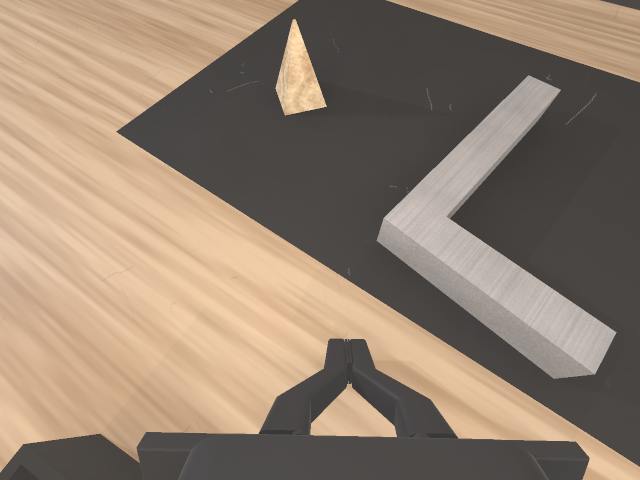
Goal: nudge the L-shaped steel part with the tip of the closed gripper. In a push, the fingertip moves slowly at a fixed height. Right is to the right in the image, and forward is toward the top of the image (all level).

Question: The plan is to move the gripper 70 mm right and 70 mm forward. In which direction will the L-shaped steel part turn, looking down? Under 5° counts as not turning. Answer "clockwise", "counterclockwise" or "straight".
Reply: straight

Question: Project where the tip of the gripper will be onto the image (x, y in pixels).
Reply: [464, 219]

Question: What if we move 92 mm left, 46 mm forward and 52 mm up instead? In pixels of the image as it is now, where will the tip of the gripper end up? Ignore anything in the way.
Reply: [115, 205]
